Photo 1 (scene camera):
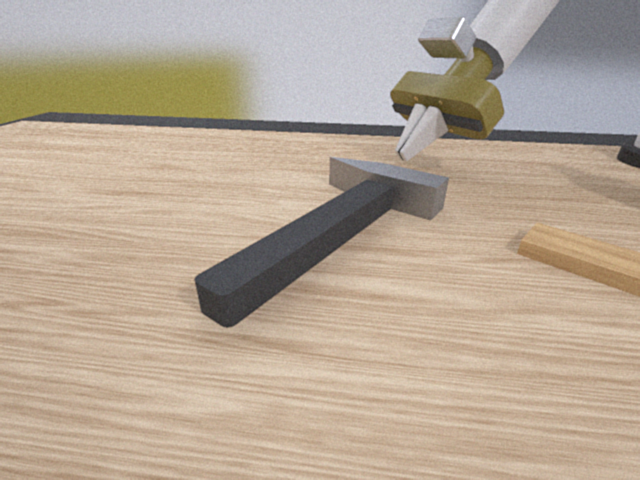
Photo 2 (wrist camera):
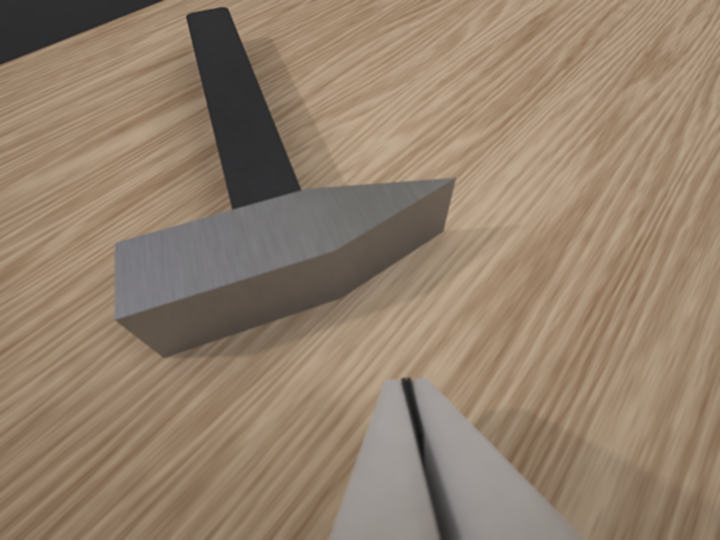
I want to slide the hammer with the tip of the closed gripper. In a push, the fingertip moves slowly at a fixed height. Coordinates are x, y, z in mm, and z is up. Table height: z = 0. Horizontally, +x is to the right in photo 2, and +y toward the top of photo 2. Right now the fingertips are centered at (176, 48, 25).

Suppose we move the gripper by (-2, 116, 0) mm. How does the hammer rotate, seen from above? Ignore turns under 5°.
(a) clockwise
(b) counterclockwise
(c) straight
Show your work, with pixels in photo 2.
The push goes from (406, 402) to (384, 136).
In photo 2, it goes mostly up.
The center of mass is at (270, 239). Projected to the push's height, it's at (264, 223).
The push's line passes right of the center of mass.
Pushing up, right of the center of mass, turns it counterclockwise.
Answer: b

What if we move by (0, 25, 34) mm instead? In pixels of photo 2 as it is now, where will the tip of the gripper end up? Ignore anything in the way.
(408, 256)

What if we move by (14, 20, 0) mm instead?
(447, 335)

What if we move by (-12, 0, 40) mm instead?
(356, 346)

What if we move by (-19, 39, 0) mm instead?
(342, 284)
